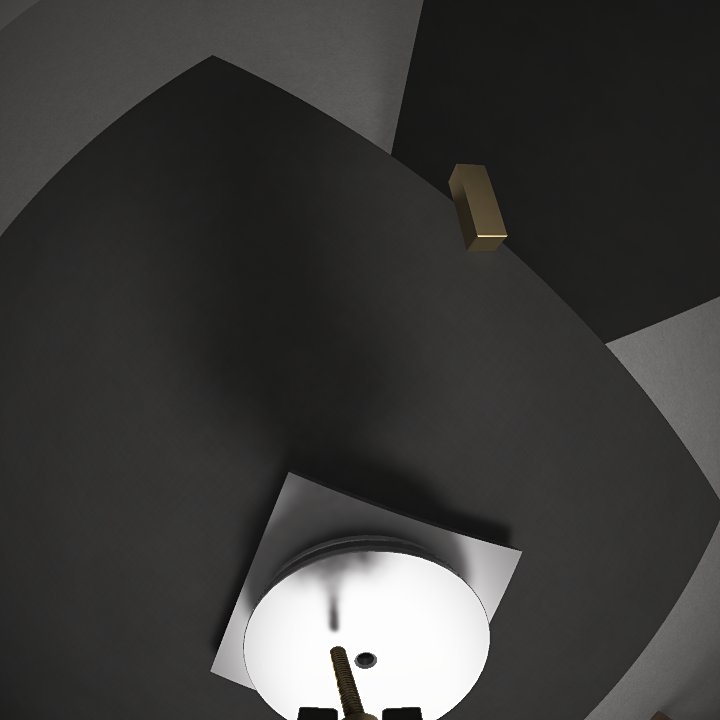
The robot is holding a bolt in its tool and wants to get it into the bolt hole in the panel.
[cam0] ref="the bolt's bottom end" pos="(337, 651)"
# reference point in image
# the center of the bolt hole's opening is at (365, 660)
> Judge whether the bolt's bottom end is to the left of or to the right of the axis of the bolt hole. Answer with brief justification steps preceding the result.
Tip at (337, 651), bolt hole at (365, 660)
Gap along the axis ≈ 7.5 mm
Pushed straight in, it lands at (337, 641)
Its miss has a component of 26.7 px to the left
Scale that way ≈ 2.71 px/mm
Offset = 26.7 / 2.71 = 9.9 mm
Answer: Left

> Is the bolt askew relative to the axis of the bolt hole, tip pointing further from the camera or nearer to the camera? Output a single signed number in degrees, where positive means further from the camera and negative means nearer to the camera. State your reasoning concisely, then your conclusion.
If it were straight, the bolt would be seen about 33° from end-on
It's seen about 37° from end-on
Its tail end leans 37 - 33 = 4° further from the camera, so its tip points nearer to the camera
Answer: -4

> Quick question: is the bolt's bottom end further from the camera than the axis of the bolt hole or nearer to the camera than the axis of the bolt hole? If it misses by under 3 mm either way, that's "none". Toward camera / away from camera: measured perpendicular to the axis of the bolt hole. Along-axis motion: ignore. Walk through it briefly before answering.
Tip at (337, 651), bolt hole at (365, 660)
Gap along the axis ≈ 7.5 mm
Pushed straight in, it lands at (337, 641)
Its miss has a component of 21.2 px nearer to the camera
Scale that way ≈ 2.05 px/mm
Offset = 21.2 / 2.05 = 10.3 mm
Answer: Nearer

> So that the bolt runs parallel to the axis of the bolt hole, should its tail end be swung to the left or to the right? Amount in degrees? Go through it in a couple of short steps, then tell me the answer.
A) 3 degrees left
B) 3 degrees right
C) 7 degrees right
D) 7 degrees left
Tip at (337, 651)
30 mm back along its center line: (352, 706)
If it were straight, that would be at (338, 703)
The difference has a component of 13.0 px to the right
At about 3.59 px/mm, that's 13.0 / 3.59 = 3.6 mm
Its tail end leans asin(3.6 / 30) = 7° that way, so its tip points to the left
Answer: D
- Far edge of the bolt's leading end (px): (338, 657)
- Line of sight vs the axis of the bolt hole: 35 degrees
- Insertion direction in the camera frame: [-0.07, 0.20, 0.98]
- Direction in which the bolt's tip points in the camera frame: [-0.19, 0.14, 0.97]
